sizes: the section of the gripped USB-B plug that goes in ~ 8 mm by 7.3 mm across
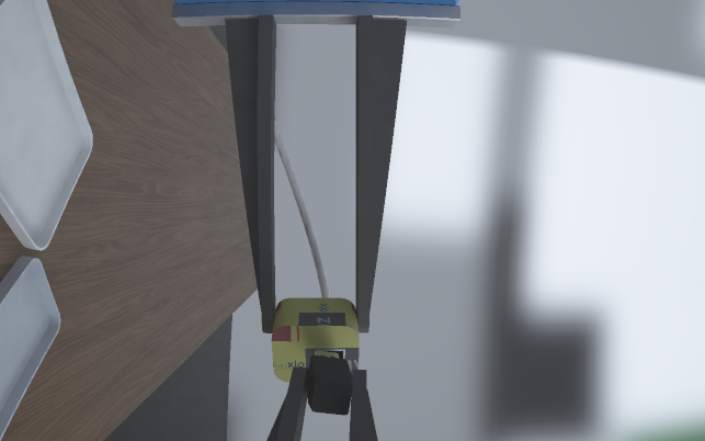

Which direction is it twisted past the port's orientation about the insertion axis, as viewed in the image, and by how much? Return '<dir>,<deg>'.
clockwise,9
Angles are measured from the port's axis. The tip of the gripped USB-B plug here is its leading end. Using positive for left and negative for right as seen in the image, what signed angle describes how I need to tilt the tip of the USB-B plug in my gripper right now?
-3°
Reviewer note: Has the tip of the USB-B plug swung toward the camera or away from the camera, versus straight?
The tip has swung 18° away from the camera.
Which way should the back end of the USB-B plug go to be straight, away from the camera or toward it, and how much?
Away from the camera, 18 degrees.
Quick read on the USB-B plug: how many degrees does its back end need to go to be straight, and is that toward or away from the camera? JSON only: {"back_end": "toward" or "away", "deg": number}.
{"back_end": "away", "deg": 18}
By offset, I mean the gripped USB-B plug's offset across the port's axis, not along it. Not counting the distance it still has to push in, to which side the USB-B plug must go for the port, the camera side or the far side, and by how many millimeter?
To the far side, 1.2 mm.
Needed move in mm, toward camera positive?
-1.2 mm
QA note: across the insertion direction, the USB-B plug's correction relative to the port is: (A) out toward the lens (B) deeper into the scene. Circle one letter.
B
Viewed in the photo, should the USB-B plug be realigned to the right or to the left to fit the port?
Right
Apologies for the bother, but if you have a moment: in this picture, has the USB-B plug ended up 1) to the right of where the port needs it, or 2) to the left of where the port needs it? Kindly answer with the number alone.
2
